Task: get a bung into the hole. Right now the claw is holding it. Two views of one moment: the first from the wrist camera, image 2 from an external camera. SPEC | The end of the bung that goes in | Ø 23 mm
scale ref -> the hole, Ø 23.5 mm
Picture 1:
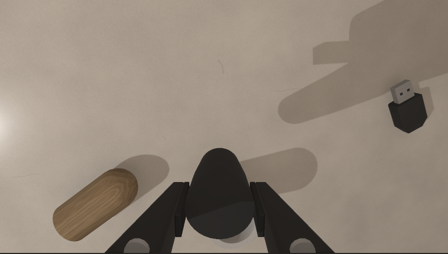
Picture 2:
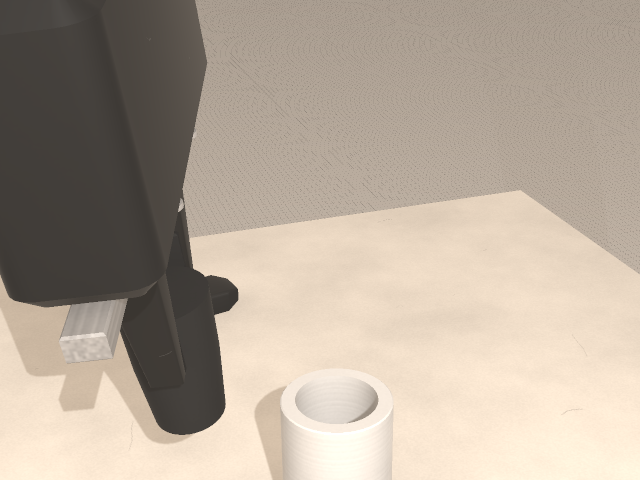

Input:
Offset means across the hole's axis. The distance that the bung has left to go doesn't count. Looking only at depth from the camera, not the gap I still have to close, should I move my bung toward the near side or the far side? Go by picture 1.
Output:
Toward the far side.

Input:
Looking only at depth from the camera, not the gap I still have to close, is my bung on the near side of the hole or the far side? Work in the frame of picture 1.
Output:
It's on the near side.

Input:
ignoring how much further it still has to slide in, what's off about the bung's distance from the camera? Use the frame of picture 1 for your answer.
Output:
it's too close

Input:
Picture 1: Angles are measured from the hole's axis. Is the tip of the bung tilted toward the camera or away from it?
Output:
away

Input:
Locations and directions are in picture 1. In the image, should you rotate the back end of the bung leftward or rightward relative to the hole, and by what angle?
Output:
Rightward, 6°
